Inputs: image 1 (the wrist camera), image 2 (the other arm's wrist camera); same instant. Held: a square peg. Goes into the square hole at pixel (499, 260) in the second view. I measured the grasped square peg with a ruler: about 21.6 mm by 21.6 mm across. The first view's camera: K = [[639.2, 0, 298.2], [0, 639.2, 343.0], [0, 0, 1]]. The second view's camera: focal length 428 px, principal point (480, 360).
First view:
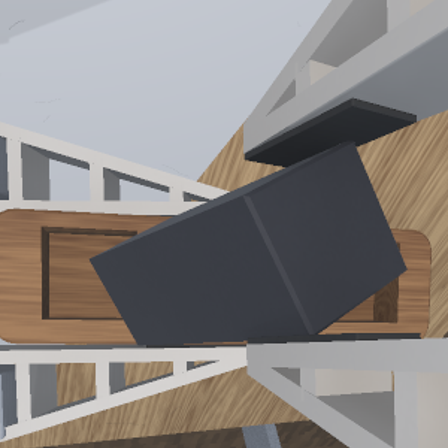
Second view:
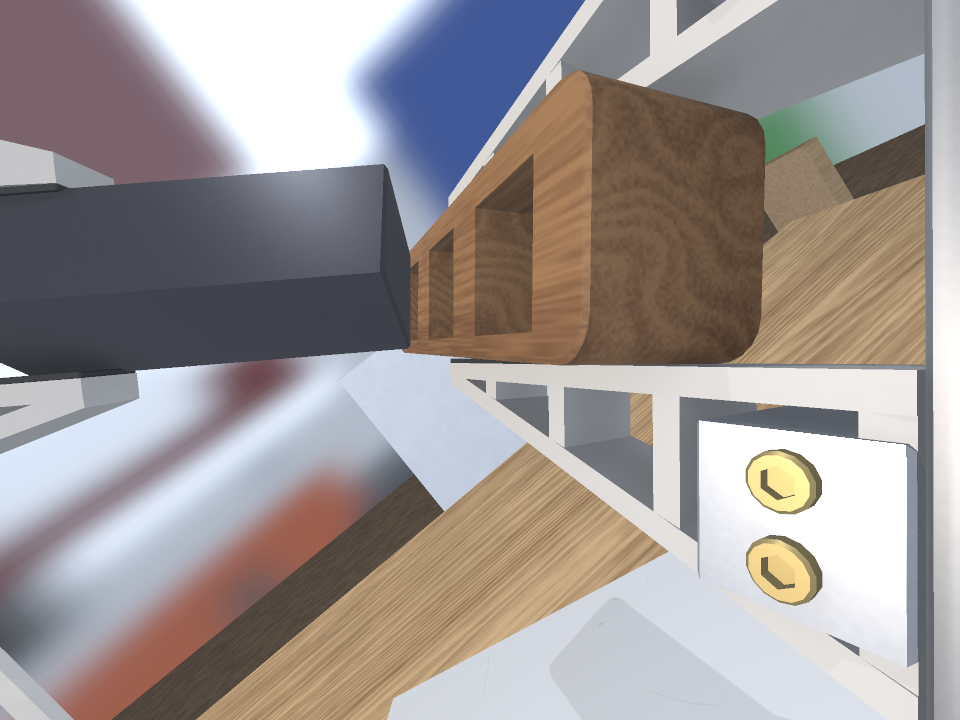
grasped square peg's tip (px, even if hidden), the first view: (153, 281)
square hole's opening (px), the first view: (90, 274)
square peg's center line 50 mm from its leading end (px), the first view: (269, 251)
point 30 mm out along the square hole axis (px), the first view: (83, 270)
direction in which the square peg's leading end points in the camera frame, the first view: [-0.57, 0.02, 0.82]
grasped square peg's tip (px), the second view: (400, 261)
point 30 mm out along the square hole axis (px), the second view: (275, 242)
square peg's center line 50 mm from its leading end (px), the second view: (102, 285)
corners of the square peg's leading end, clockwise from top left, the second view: (388, 168), (410, 255), (410, 344), (384, 271)
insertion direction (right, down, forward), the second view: [0.94, 0.00, 0.34]
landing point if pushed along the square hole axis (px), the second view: (468, 266)
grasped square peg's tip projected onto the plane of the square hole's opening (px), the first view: (150, 282)
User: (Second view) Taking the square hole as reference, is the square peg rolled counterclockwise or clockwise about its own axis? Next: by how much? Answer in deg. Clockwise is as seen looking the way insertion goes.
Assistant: counterclockwise, 30°
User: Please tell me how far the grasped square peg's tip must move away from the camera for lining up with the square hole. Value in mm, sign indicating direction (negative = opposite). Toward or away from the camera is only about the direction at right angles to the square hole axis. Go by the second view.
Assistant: -14
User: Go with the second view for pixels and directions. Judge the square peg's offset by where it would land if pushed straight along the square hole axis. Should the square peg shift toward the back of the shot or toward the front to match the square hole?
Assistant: Toward the front
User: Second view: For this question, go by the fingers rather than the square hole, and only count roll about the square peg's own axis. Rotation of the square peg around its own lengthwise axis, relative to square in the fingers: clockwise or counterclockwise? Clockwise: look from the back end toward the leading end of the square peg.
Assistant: counterclockwise
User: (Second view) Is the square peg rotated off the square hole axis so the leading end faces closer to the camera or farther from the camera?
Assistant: closer
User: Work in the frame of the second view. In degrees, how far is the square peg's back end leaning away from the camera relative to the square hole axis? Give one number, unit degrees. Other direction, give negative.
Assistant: 18
